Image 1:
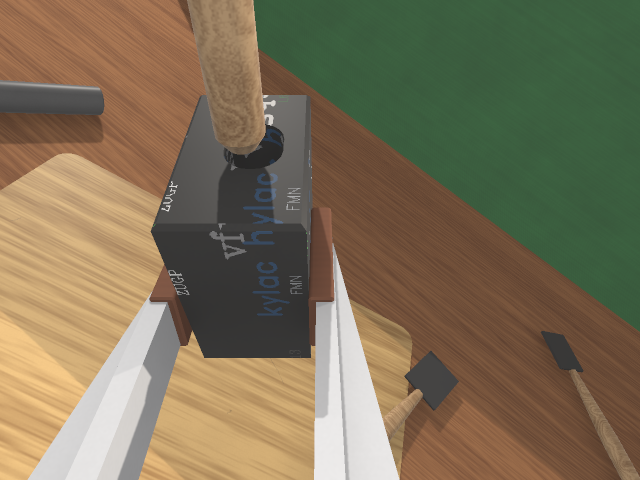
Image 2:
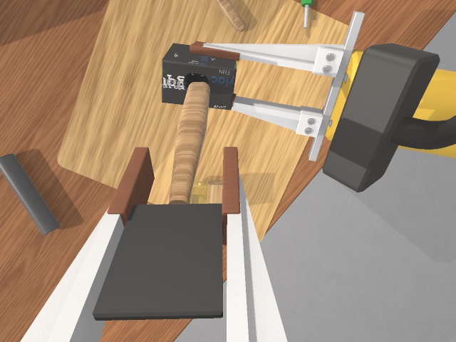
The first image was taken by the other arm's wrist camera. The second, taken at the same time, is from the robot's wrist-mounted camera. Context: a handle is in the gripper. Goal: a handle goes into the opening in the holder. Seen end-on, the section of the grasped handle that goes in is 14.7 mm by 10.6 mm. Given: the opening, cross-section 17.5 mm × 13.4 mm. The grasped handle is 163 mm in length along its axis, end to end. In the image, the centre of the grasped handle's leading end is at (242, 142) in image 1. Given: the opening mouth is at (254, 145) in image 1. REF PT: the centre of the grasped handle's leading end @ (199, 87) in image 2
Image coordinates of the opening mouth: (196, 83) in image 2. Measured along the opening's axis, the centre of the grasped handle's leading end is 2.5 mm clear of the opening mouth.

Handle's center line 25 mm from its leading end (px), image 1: (224, 23)

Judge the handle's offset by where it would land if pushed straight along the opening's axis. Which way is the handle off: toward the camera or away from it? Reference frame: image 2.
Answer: Away from the camera, 1.7 mm.

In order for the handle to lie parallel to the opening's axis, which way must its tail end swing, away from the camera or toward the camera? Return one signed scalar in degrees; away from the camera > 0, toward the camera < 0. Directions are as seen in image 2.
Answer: 0.7

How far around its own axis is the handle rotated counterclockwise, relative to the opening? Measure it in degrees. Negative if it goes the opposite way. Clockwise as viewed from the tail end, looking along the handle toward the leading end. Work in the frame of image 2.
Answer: 7.2
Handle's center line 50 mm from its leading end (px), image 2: (193, 118)

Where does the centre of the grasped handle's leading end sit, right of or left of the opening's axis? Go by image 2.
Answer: Right
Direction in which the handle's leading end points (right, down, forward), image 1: [-0.01, 0.66, 0.75]

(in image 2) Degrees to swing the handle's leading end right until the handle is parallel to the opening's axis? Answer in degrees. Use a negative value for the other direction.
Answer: 0.6
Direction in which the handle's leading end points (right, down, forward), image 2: [-0.02, -0.55, 0.83]
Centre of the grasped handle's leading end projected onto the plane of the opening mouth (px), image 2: (199, 86)
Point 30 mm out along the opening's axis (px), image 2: (192, 99)
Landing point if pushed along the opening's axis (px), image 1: (243, 151)
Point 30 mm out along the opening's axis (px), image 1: (235, 2)

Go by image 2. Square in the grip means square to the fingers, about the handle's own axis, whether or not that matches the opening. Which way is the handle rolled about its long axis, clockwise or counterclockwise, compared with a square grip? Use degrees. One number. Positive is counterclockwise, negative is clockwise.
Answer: 0.0
